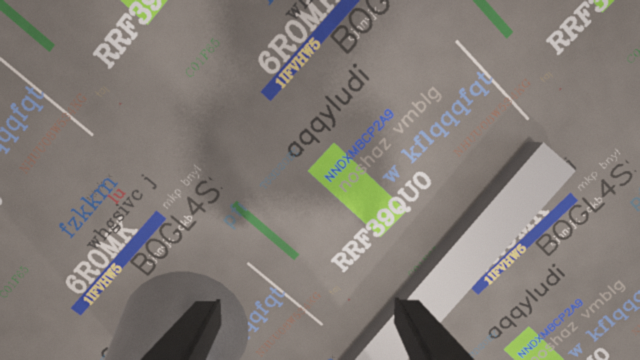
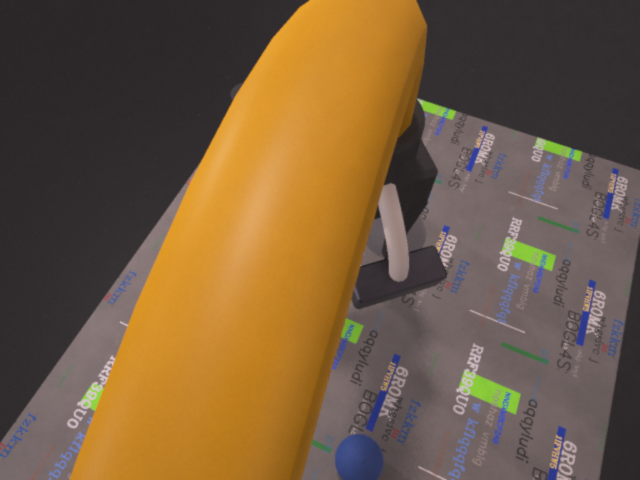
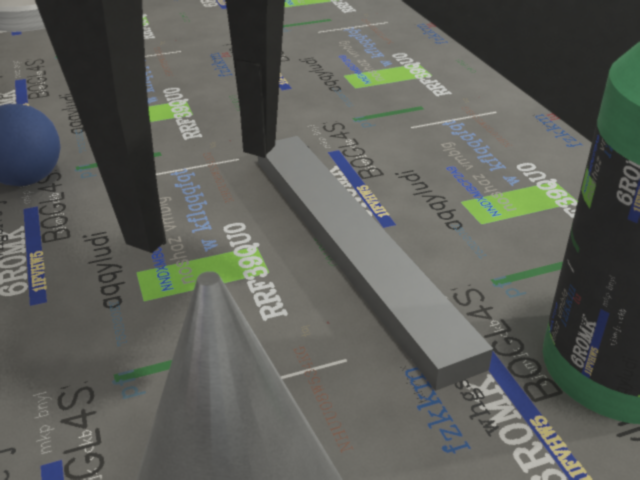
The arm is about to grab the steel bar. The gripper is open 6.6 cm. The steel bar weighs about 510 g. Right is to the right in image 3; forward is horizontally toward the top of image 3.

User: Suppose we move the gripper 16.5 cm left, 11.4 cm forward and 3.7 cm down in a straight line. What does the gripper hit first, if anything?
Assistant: The ball
